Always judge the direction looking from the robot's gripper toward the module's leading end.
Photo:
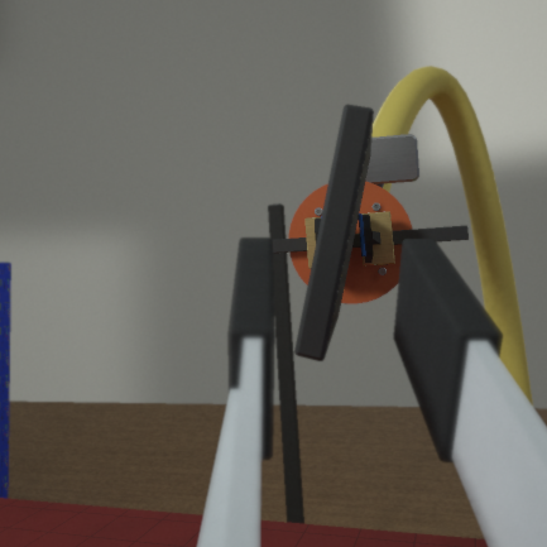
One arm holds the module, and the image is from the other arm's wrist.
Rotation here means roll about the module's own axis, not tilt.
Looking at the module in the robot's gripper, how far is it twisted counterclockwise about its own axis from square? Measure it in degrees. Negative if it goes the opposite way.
16
